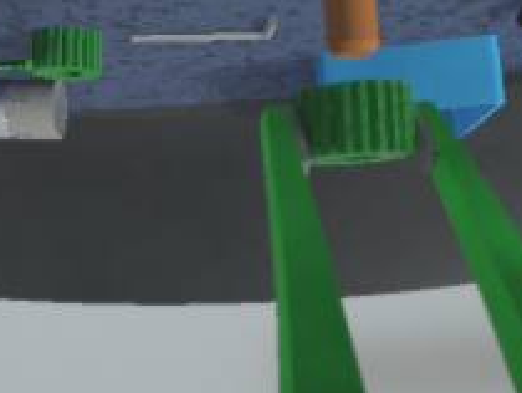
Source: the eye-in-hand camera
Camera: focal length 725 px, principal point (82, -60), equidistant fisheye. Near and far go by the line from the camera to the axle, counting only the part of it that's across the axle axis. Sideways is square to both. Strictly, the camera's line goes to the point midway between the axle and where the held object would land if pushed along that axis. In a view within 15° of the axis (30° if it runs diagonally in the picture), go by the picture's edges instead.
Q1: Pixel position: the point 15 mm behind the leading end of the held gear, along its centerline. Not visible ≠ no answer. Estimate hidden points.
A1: (354, 151)
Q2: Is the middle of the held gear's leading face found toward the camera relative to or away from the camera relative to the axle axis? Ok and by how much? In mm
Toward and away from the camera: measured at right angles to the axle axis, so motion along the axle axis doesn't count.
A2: Can't tell exactly from this view: somewhere between 2.0 mm toward and 10.0 mm away. A closer look or another angle would help.
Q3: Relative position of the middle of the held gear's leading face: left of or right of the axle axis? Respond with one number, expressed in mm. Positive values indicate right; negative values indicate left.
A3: -1.2
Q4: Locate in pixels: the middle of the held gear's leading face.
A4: (351, 91)
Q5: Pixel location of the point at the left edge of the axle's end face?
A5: (335, 56)
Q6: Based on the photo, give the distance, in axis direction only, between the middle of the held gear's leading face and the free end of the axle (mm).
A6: 8.5 mm
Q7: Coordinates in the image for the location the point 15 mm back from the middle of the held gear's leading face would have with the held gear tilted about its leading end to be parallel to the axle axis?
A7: (354, 151)
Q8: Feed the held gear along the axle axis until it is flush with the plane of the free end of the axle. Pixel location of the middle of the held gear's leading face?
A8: (349, 57)
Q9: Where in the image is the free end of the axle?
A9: (353, 54)
